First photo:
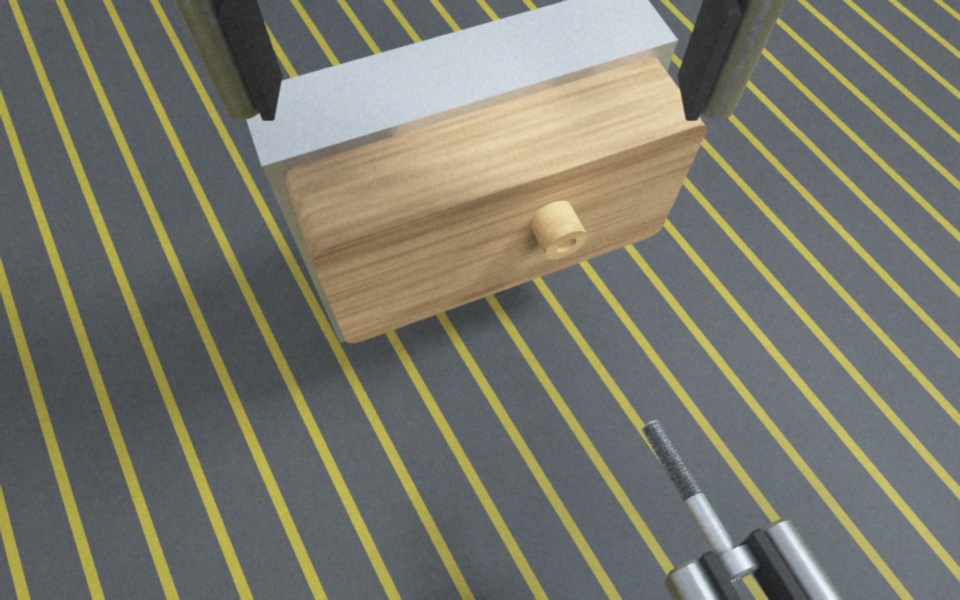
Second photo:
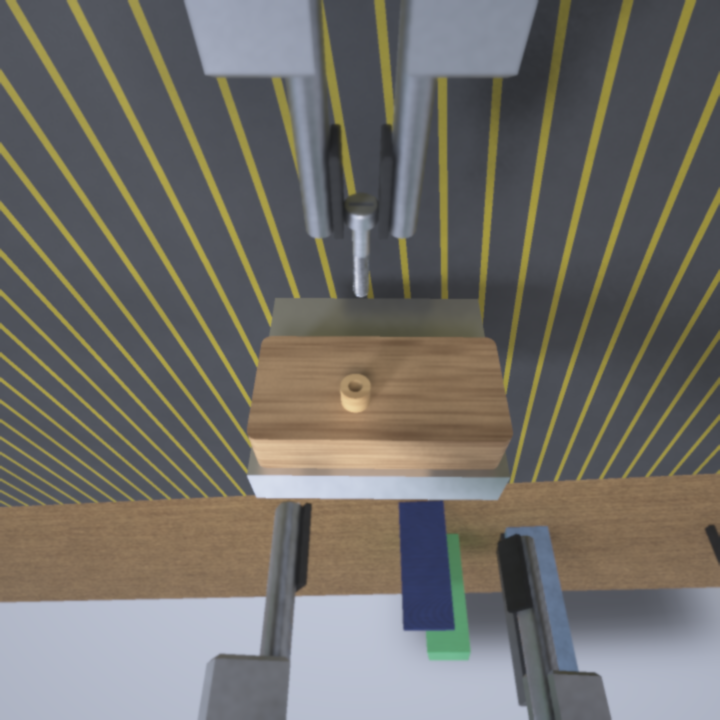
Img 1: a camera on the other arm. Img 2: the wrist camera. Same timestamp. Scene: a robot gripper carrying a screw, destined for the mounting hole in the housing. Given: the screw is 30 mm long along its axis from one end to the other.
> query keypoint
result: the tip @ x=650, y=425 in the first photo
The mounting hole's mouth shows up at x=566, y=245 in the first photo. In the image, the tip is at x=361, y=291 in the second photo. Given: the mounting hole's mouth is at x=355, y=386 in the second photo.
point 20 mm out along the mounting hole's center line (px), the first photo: x=608, y=322
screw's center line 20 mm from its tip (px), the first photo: x=707, y=521
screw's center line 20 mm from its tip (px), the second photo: x=361, y=237
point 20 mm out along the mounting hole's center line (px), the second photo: x=354, y=347
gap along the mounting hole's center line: 42.1 mm
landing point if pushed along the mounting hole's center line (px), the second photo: x=361, y=382
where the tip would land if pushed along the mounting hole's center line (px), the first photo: x=557, y=251
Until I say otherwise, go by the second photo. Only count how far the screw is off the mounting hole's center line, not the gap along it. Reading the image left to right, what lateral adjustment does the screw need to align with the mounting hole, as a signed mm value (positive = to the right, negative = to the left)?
-2.1 mm
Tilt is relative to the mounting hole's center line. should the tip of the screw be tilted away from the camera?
no
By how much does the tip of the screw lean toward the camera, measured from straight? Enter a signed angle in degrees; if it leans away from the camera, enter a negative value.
-9°
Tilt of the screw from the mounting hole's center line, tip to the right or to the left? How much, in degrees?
0 deg
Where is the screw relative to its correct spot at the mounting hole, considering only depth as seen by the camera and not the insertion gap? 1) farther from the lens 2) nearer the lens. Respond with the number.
1
